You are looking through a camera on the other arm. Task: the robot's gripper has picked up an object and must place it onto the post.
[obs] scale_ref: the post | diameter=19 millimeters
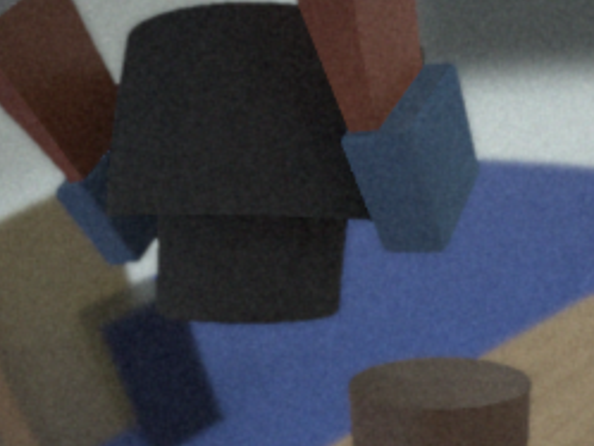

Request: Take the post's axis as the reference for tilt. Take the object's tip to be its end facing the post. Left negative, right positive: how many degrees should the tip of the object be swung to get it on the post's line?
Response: 7°
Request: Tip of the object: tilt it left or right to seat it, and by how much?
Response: Right by 7°
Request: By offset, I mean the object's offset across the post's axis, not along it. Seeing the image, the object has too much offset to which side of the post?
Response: The left
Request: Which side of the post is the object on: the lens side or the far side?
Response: the far side
